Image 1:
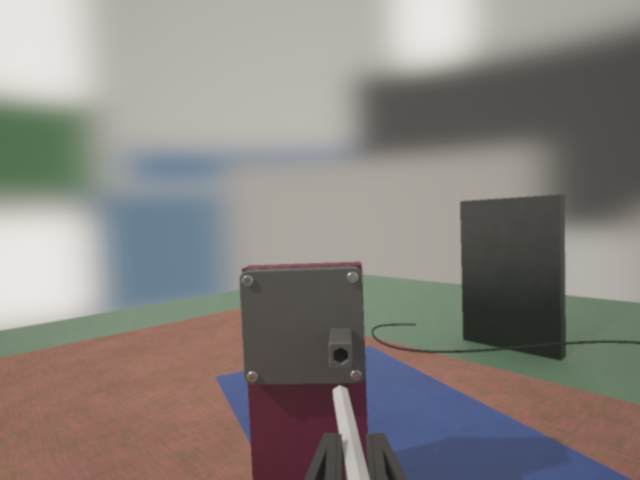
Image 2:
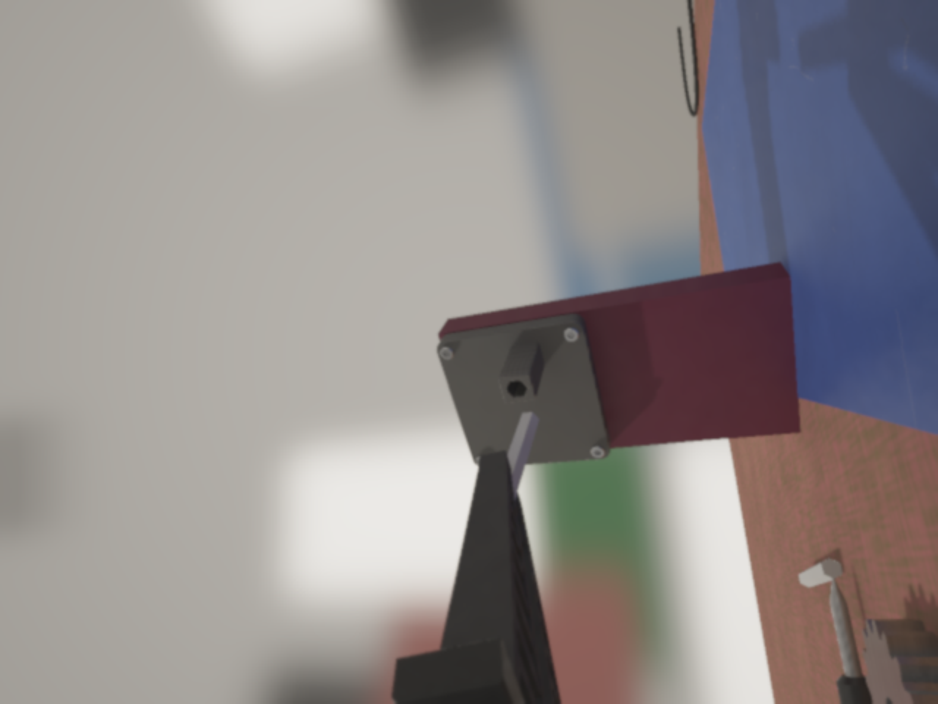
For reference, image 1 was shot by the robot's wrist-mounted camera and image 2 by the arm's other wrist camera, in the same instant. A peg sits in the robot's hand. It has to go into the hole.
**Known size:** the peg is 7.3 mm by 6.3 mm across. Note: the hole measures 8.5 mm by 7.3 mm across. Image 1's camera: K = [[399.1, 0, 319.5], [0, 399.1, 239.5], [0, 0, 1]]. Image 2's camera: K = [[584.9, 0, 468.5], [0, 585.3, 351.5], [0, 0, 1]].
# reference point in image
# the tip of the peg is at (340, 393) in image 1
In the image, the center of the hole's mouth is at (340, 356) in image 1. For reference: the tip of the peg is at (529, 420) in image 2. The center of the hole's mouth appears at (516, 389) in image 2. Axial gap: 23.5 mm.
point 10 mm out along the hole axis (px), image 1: (340, 363)
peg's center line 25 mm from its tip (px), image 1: (346, 422)
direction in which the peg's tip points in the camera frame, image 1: [-0.04, -0.07, 1.00]
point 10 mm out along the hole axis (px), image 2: (512, 402)
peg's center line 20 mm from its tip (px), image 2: (520, 448)
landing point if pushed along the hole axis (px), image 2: (538, 387)
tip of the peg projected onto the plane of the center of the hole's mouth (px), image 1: (340, 372)
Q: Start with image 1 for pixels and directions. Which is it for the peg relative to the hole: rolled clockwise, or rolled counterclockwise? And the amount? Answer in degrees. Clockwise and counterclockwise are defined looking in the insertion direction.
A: 0 degrees
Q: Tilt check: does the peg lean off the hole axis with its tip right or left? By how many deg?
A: 6 degrees left
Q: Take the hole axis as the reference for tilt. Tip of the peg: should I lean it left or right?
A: Right.
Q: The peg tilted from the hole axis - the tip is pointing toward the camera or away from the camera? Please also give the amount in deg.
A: 1 degree toward
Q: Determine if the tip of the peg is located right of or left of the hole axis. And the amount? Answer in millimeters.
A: 0.4 mm right
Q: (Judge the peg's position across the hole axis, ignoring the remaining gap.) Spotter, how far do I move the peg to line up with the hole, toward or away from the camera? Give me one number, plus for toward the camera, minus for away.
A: +8.6 mm
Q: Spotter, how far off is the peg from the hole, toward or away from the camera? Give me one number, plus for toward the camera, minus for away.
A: -8.6 mm
